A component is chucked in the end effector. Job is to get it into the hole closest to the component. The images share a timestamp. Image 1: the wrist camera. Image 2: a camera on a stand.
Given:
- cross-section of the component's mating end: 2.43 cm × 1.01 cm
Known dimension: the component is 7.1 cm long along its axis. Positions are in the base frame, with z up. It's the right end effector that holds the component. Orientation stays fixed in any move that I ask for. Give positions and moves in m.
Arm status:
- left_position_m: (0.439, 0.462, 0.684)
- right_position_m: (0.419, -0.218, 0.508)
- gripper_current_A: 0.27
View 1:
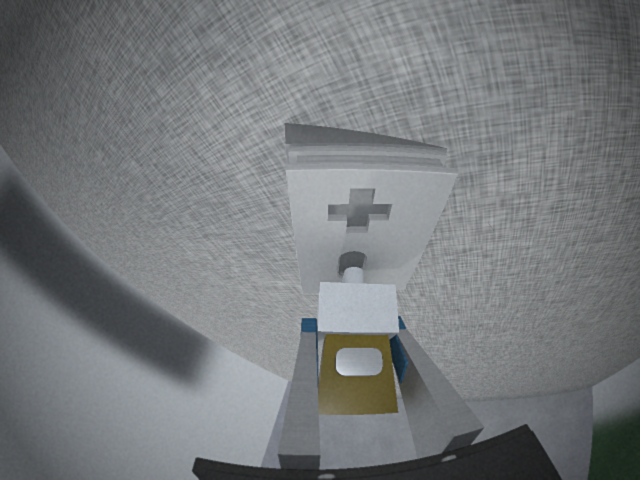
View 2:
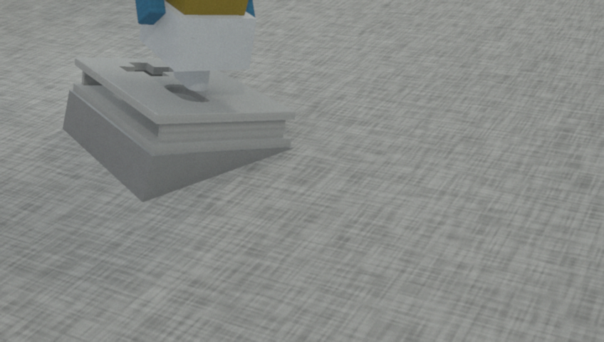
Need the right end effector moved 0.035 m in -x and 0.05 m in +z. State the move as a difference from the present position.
(-0.035, 0.000, 0.050)

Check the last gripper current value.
0.27 A
